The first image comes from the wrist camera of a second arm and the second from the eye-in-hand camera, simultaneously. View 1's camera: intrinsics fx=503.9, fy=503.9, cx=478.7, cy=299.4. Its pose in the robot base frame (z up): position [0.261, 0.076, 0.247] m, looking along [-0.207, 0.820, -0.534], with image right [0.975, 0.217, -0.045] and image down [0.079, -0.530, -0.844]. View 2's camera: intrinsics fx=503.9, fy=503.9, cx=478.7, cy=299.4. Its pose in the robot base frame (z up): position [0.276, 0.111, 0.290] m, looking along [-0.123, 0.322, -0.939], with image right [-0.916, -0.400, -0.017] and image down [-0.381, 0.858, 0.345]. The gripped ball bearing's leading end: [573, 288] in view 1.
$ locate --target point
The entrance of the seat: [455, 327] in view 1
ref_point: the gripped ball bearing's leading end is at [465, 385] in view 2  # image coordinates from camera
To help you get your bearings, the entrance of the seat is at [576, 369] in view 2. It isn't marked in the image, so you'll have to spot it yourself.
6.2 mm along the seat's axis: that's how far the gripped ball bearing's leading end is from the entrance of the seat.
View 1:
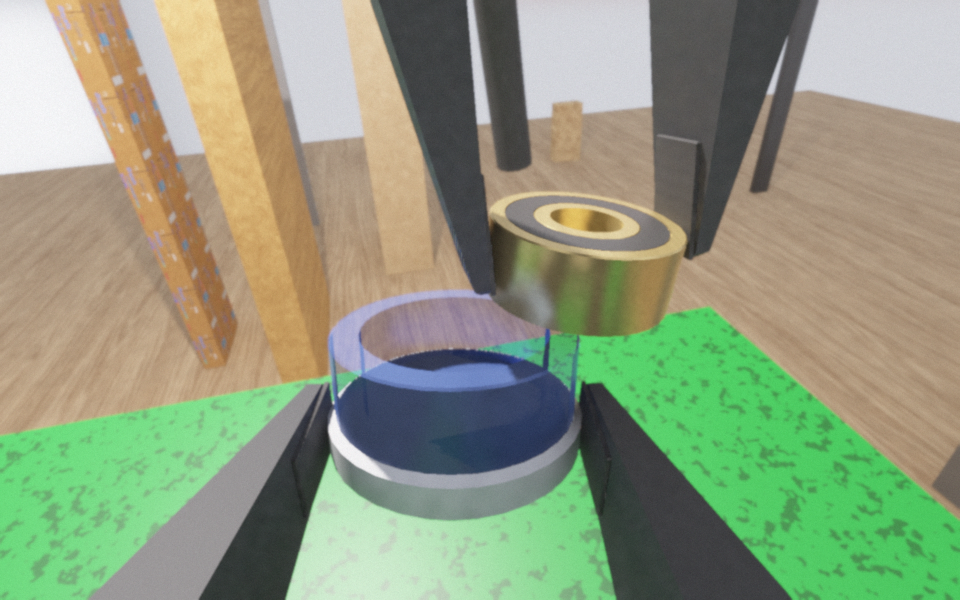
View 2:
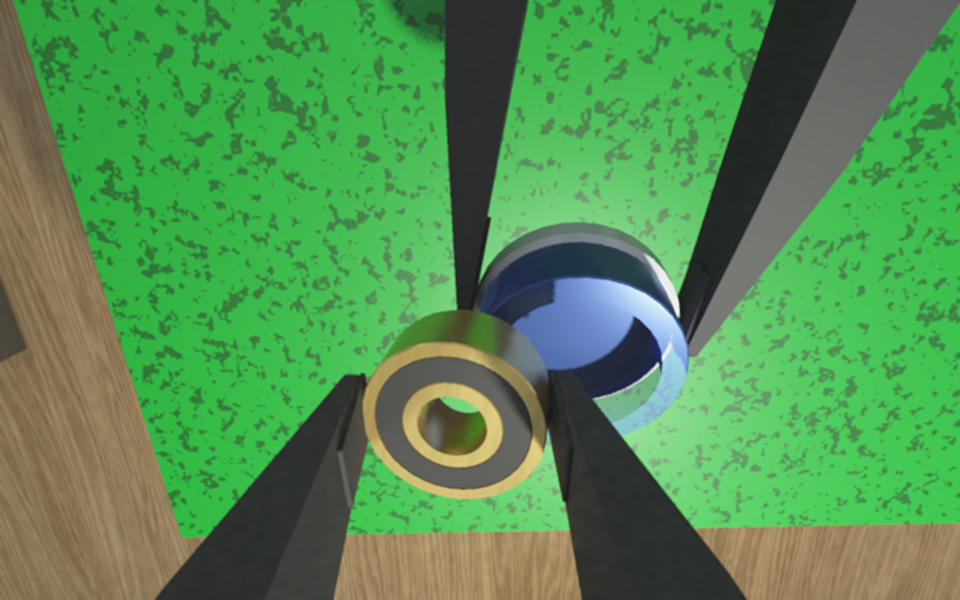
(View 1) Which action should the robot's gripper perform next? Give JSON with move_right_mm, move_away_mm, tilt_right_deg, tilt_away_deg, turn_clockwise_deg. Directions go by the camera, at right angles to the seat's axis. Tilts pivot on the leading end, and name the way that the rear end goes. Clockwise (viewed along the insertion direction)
{"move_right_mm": -22.4, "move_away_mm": -7.2, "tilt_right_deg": -5, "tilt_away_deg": 8, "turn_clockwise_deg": 0}
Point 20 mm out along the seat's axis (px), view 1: [454, 222]
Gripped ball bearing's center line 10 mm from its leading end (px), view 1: [582, 240]
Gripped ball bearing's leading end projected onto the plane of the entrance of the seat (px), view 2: [469, 367]
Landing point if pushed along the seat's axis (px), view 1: [571, 317]
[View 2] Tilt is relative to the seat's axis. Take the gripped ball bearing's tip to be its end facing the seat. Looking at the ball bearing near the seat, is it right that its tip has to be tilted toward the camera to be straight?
Yes
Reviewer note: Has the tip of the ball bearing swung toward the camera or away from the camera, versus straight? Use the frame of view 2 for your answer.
The tip has swung 9° away from the camera.
